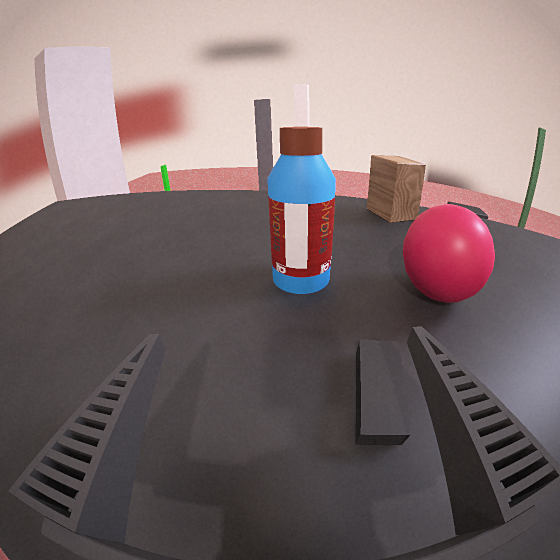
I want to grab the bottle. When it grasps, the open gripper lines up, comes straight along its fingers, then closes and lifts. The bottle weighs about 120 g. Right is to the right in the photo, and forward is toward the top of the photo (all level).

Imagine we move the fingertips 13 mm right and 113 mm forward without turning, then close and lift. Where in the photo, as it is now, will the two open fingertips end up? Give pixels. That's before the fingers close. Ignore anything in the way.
(234, 224) and (366, 221)

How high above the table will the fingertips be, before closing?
50 mm

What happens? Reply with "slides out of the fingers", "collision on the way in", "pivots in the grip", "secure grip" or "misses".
secure grip

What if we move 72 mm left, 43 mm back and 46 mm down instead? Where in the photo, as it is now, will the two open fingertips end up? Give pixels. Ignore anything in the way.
(59, 447) and (230, 488)

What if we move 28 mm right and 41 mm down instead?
(244, 399) and (432, 384)
